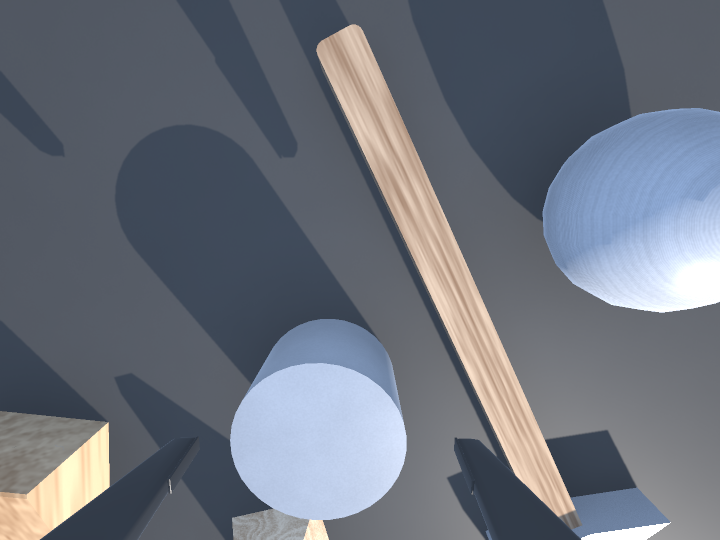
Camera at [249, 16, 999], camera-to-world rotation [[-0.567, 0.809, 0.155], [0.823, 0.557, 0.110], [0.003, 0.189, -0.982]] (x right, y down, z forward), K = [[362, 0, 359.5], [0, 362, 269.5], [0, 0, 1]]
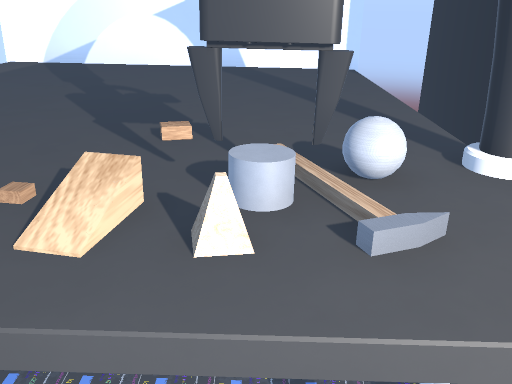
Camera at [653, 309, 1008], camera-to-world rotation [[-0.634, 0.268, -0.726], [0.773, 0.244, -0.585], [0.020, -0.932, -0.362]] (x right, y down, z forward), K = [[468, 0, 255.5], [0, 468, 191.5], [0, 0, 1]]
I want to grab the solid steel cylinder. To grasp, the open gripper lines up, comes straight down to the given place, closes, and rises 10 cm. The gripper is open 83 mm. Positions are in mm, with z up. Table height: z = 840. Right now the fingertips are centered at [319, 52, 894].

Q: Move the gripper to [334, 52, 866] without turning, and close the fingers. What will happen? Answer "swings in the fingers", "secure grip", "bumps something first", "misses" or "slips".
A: secure grip

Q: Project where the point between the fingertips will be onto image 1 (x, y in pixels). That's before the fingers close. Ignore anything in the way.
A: [312, 426]
